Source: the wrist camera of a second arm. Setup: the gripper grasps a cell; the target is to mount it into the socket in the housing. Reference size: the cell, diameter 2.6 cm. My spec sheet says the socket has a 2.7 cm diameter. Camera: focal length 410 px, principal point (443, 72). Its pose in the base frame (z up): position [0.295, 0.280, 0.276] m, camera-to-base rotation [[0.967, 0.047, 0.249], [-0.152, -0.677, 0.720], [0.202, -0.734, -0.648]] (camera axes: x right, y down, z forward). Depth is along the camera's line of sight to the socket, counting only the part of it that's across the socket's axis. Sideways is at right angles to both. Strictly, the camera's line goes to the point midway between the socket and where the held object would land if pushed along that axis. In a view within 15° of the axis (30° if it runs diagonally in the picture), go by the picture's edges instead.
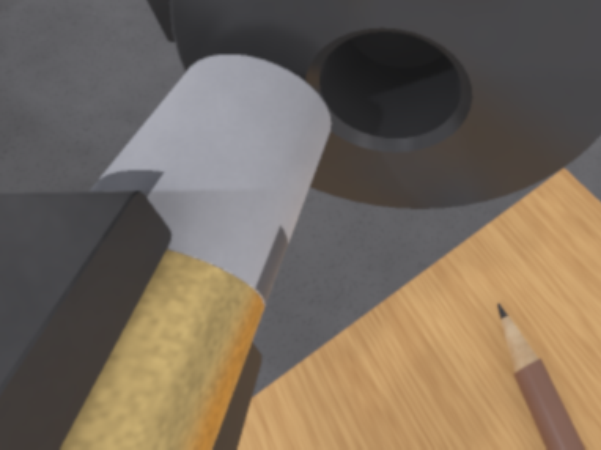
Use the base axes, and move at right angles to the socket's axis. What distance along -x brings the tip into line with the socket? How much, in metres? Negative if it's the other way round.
-0.022

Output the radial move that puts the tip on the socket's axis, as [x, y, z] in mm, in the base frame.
[22.4, -3.5, 4.2]

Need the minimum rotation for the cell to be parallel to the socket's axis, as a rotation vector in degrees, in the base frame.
[-4, 1, 4]

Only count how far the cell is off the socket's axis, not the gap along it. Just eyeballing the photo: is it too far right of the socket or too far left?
It's too far left.

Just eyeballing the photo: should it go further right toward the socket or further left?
It should go further right.

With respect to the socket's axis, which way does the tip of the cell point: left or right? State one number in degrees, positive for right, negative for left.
3

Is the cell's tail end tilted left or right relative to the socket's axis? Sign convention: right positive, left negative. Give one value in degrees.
-3

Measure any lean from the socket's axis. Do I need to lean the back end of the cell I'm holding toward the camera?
Yes.

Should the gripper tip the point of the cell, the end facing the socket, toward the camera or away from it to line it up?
Away from it
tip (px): (259, 108)
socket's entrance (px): (389, 97)
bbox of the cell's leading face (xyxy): [184, 53, 331, 153]
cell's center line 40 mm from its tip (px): (106, 380)
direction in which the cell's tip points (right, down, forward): [0.08, -0.67, 0.74]
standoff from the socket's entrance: 0.003 m
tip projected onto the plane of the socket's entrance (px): (266, 96)
